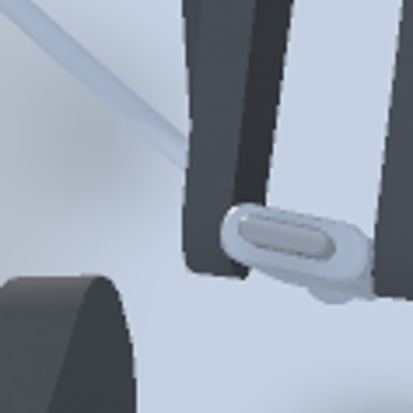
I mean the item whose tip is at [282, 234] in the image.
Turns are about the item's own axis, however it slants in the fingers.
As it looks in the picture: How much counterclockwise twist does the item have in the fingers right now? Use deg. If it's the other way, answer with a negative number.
-4
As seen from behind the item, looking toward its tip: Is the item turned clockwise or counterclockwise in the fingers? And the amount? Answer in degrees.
counterclockwise, 4 degrees
